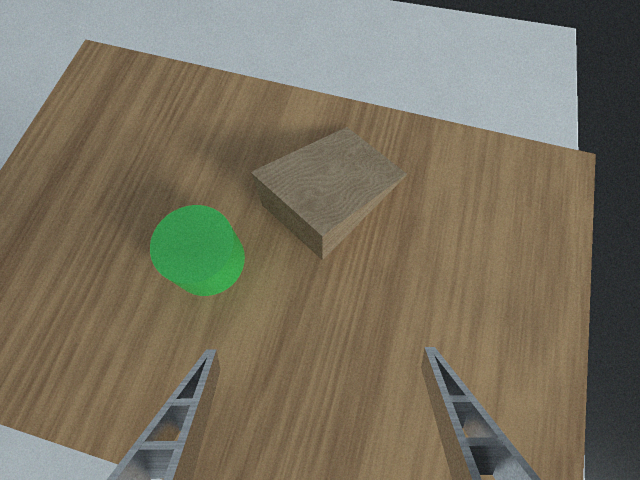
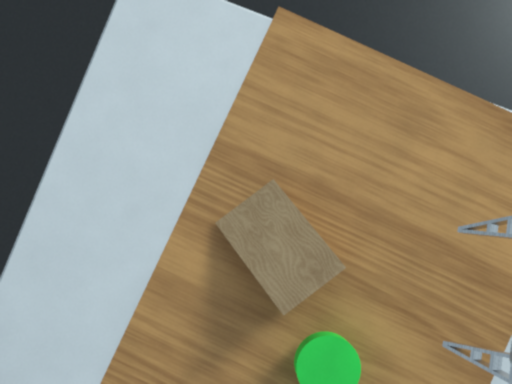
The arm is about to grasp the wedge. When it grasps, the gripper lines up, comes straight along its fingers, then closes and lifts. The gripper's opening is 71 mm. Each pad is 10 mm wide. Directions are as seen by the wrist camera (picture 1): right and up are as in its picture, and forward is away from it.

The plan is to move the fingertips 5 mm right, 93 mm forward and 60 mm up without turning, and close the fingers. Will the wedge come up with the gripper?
No.

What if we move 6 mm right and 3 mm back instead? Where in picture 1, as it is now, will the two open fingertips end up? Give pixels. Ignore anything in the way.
(233, 361) and (441, 358)
